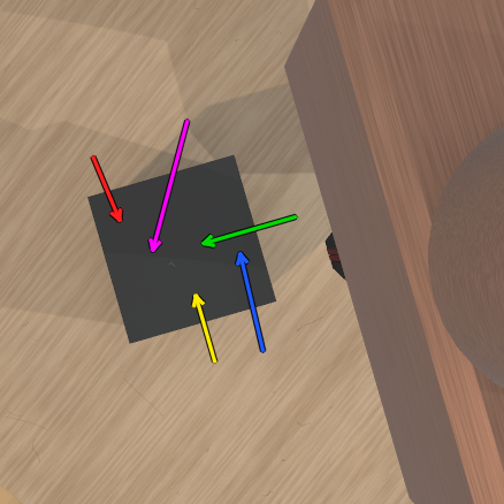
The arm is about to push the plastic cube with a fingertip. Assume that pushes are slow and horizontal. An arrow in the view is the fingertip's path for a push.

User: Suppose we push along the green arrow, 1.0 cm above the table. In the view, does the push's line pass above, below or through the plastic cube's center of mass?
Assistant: Through it

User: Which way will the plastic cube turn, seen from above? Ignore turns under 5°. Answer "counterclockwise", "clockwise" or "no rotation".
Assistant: no rotation
